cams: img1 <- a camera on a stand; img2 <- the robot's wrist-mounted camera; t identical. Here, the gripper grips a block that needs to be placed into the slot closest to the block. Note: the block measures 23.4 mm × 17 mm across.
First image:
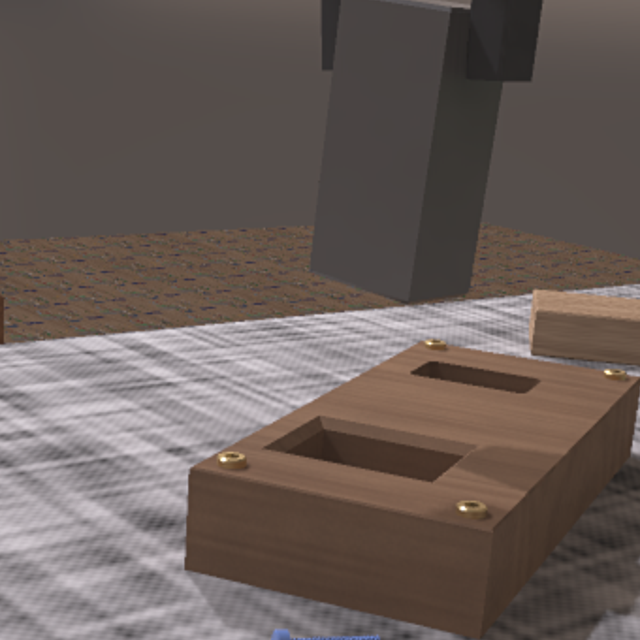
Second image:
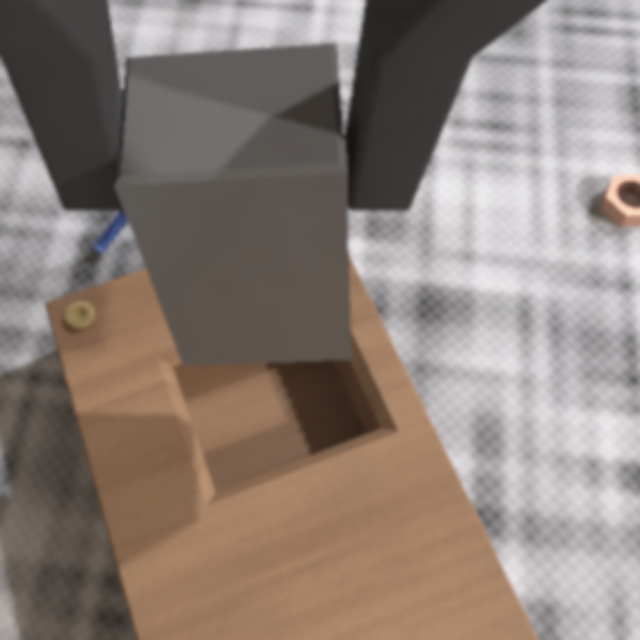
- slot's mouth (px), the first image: (372, 446)
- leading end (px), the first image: (388, 285)
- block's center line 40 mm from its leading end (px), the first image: (420, 51)
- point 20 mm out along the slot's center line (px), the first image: (382, 341)
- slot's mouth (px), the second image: (274, 392)
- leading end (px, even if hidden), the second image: (266, 308)
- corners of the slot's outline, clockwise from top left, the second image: (171, 362), (327, 306), (382, 424), (214, 488)
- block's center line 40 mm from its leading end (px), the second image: (237, 151)
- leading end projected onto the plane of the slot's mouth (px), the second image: (269, 388)
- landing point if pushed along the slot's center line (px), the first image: (373, 448)
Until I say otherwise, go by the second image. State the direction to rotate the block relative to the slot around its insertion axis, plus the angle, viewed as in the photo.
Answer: counterclockwise, 20°
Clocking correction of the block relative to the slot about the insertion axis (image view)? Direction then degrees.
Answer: CCW 20 deg
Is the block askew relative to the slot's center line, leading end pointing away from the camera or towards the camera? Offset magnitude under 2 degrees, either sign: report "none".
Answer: none
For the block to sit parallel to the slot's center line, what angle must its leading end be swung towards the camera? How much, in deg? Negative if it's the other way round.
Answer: 0
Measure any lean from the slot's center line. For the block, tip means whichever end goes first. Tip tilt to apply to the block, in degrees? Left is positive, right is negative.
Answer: +3°
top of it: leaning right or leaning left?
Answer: left
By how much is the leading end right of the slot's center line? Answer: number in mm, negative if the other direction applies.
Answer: -1
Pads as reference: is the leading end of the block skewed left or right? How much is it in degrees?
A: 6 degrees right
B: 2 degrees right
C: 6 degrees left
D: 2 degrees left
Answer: A
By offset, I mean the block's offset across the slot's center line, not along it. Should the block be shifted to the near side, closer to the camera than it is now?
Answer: Yes
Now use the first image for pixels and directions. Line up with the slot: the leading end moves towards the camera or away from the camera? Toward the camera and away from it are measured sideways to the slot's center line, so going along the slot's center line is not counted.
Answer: away
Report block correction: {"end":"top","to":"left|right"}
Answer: {"end":"top","to":"left"}
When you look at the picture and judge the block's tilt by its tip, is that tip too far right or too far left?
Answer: The tip is too far left.
